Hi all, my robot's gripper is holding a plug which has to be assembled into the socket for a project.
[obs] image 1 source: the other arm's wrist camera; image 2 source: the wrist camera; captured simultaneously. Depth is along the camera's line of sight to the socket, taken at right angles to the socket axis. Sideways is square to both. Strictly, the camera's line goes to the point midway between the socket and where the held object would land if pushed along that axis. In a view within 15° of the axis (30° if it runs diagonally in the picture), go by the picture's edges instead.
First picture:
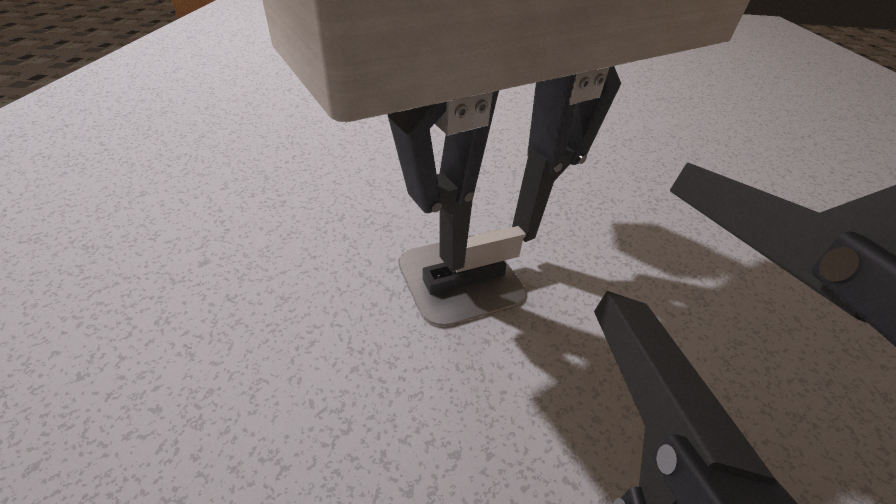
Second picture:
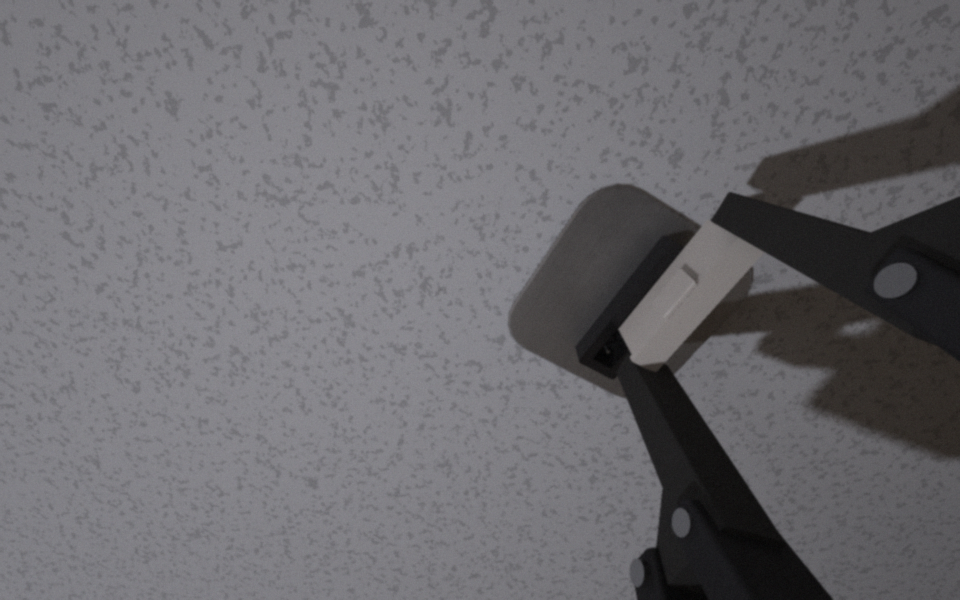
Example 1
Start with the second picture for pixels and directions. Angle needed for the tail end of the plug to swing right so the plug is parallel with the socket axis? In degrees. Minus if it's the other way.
0

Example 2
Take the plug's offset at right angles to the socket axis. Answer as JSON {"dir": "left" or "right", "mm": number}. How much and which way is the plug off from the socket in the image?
{"dir": "right", "mm": 11.4}

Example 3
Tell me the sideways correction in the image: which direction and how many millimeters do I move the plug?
Left, 11.4 mm

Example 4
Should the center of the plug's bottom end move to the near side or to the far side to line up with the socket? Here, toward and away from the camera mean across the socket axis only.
far side

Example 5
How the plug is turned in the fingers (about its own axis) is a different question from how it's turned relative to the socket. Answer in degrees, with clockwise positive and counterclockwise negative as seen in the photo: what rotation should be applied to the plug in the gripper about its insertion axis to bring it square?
-9°

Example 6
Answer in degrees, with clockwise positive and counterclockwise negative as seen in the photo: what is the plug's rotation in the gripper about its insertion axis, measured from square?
+9°
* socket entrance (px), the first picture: (465, 266)
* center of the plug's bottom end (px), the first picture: (485, 260)
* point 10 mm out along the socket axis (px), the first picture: (466, 252)
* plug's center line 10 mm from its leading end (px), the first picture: (488, 246)
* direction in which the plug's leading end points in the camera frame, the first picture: [-0.05, 0.74, 0.67]
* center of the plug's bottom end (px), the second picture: (669, 283)
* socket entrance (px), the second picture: (641, 316)
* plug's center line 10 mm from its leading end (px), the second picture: (684, 298)
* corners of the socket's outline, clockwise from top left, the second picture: (675, 257), (695, 270), (611, 369), (592, 358)
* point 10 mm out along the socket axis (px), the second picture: (652, 334)
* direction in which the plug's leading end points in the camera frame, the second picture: [0.04, -0.42, 0.91]
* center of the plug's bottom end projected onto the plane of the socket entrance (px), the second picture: (669, 282)
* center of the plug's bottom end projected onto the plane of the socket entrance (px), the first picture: (485, 261)
